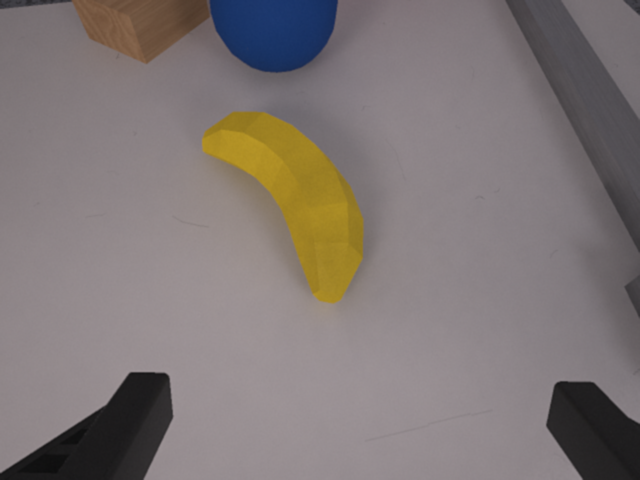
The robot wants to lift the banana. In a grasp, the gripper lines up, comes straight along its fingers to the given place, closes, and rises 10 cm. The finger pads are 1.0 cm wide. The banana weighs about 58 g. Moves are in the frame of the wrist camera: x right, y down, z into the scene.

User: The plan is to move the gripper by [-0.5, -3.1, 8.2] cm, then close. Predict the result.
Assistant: It's held firmly, and lifts cleanly.
